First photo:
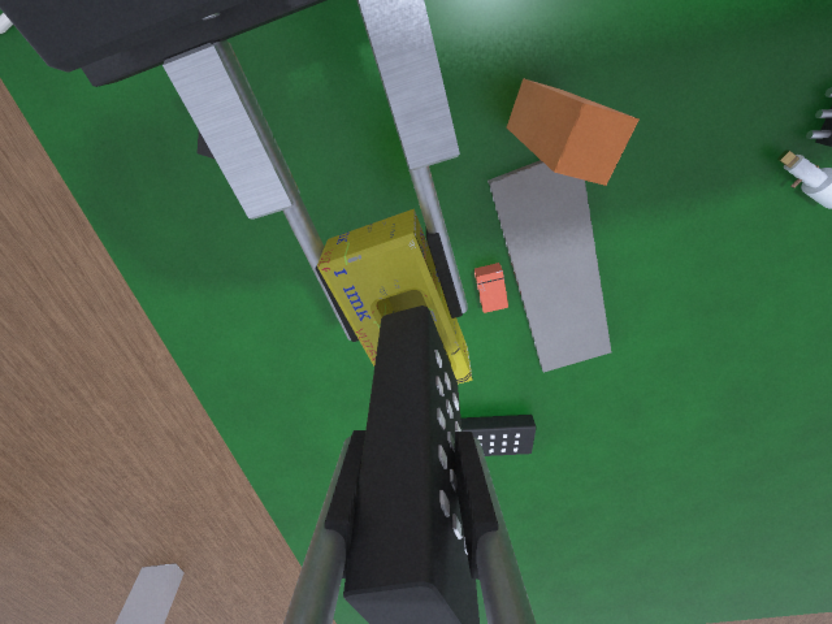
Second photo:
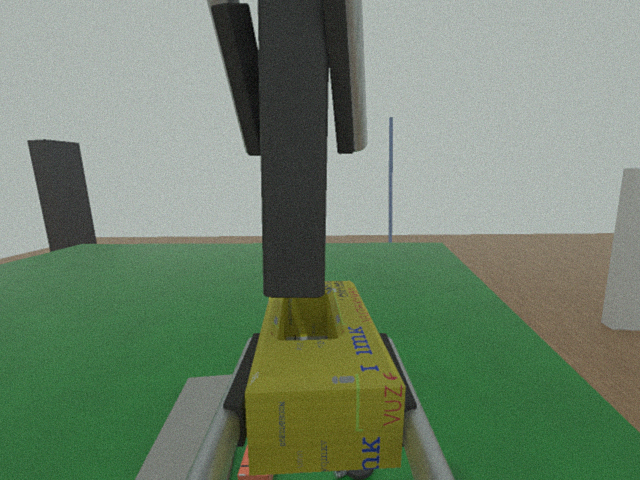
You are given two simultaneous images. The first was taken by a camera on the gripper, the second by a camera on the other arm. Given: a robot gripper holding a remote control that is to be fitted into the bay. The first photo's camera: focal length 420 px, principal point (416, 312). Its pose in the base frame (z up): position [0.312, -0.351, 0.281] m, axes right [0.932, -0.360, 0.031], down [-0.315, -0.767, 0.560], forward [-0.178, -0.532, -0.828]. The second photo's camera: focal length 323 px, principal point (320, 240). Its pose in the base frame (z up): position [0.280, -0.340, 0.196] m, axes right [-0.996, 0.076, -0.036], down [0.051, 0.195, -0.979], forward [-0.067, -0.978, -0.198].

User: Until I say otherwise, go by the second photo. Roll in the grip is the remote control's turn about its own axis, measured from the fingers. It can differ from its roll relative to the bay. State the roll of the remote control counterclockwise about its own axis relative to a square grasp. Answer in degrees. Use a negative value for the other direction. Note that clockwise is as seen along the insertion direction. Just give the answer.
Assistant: 19.2
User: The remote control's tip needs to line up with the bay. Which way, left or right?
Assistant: right
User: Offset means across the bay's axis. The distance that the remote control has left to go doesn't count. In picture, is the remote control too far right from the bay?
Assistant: No
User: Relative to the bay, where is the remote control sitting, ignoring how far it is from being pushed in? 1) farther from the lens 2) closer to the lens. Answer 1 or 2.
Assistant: 2
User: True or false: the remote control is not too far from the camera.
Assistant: True
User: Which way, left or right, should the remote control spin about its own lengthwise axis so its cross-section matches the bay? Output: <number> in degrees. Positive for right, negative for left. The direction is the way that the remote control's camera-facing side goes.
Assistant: 1.8
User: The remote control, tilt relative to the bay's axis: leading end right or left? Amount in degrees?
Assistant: left, 0.8°
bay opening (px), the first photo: (415, 339)
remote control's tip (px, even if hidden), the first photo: (421, 353)
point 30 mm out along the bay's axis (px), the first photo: (415, 395)
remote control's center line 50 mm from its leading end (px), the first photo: (420, 476)
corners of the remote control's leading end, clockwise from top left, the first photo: (380, 316), (426, 304), (457, 385), (417, 394)
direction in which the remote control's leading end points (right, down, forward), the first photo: [0.01, -0.58, 0.81]
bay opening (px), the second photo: (306, 307)
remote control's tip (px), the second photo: (296, 276)
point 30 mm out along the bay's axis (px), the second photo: (305, 224)
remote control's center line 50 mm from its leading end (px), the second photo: (296, 121)
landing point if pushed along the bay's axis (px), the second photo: (297, 311)
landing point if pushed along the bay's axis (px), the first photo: (421, 332)
